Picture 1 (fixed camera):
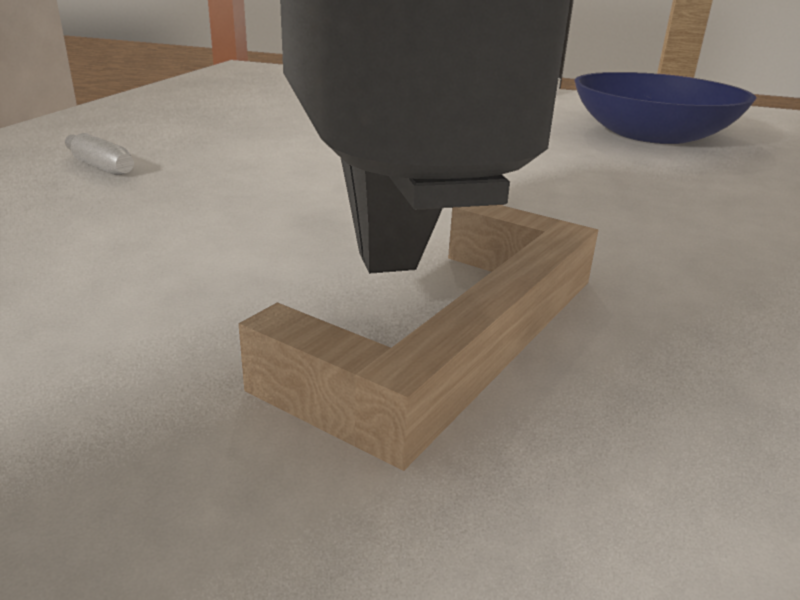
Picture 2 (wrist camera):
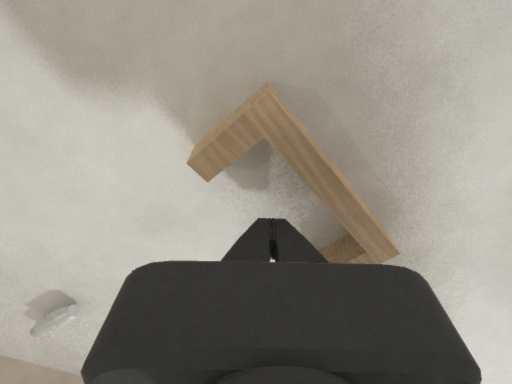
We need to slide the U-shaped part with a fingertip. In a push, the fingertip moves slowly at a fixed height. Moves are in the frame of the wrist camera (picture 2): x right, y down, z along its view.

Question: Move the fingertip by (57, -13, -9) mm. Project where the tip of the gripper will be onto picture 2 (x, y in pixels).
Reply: (373, 206)

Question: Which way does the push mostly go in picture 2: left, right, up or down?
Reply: right

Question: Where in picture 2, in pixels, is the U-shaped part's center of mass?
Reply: (314, 193)

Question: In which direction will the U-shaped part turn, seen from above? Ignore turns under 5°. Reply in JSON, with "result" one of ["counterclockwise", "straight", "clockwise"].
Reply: {"result": "counterclockwise"}

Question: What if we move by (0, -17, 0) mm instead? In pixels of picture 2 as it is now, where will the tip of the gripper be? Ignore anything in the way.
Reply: (270, 198)

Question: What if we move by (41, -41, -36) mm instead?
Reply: (362, 149)

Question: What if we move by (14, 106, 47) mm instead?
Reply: (286, 359)

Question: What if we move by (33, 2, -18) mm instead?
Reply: (335, 236)
